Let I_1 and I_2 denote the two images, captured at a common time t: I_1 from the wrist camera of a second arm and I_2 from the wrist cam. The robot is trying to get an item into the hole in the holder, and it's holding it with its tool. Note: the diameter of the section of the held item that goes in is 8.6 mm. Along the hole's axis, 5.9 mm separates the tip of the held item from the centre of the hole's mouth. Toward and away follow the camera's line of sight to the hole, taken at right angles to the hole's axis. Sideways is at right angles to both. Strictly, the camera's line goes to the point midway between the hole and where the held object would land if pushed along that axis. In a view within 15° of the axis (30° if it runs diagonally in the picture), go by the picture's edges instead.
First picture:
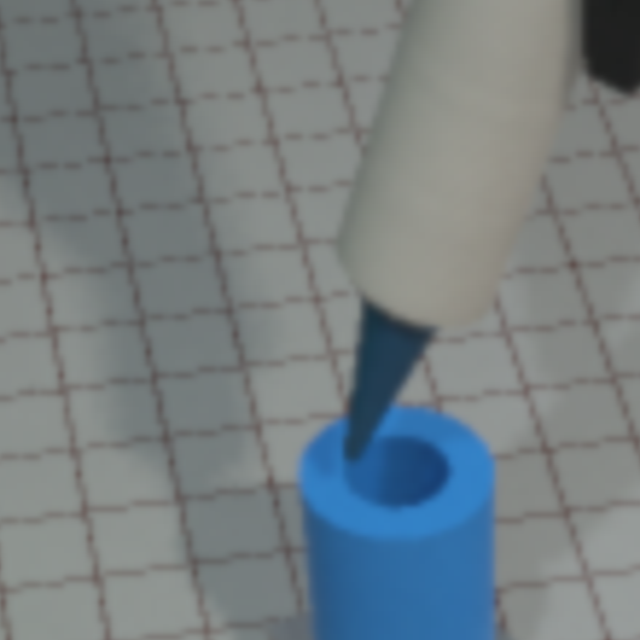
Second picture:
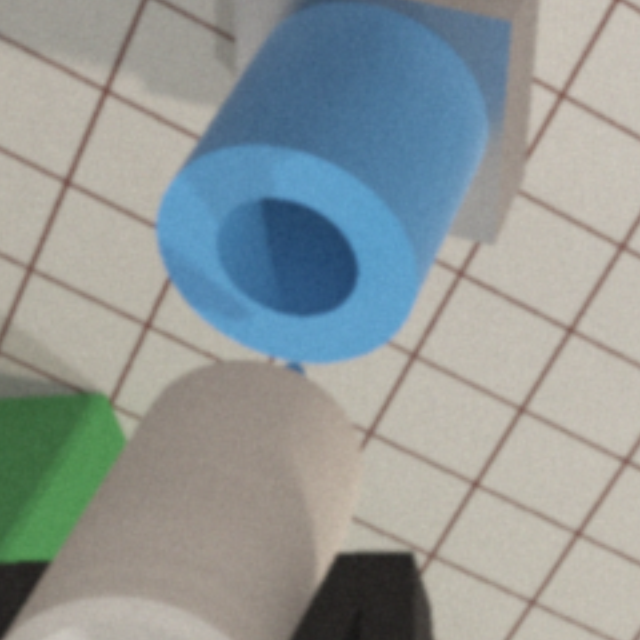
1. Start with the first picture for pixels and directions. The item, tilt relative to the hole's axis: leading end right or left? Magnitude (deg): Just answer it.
left, 20°

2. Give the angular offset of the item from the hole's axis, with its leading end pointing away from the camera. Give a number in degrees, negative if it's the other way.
-3

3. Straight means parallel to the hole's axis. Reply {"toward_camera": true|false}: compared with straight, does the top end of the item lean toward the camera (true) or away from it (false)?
{"toward_camera": false}

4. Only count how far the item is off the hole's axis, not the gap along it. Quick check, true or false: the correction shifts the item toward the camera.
False

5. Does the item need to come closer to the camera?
No.
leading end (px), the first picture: (350,457)
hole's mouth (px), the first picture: (396,471)
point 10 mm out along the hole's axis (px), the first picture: (392,385)
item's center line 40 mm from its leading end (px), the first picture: (488,59)
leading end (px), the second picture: (293,372)
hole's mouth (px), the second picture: (287,258)
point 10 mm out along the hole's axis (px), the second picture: (247,330)
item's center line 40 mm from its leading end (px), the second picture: (198,573)
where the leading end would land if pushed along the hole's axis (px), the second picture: (315,330)
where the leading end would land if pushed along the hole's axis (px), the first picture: (353,506)

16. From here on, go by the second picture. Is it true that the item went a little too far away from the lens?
Yes
